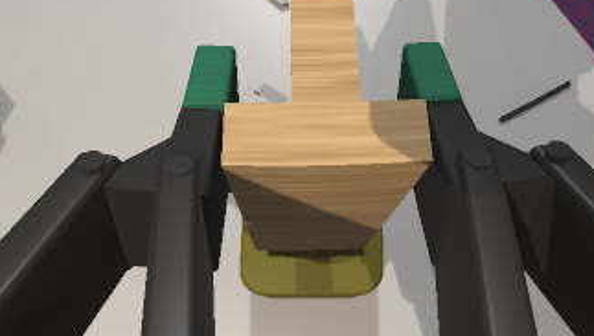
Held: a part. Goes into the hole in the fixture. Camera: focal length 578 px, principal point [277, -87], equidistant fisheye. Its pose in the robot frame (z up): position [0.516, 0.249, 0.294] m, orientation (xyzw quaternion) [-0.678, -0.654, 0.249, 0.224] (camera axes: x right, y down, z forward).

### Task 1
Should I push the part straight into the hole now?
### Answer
No. Swing the part's tail end 2 degrees toward the bottom of the picture, pivoting on its tip. Shift the part 3 mm to the right and 1 mm toward the top of the picture. Then push it straight in.

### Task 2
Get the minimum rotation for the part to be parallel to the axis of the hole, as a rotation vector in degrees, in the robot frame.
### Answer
[1, 2, 0]

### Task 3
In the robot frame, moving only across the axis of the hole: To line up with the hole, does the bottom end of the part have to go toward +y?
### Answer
yes

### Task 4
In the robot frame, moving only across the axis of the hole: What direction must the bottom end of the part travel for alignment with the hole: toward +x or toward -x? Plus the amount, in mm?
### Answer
-x, 1 mm

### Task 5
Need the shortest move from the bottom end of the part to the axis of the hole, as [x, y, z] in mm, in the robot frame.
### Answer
[-0.9, 3.1, 0.0]

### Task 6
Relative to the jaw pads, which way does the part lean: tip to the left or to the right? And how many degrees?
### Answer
0 degrees
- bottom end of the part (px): [309, 200]
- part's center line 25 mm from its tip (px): [311, 183]
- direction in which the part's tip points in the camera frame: [0.02, 0.66, 0.75]

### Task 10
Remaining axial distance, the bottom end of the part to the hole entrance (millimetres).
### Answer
Can't tell exactly when looking along the axis: roughly 12 to 38 mm. A side view would settle it.
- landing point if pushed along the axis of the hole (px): [308, 214]
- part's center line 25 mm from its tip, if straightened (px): [309, 186]
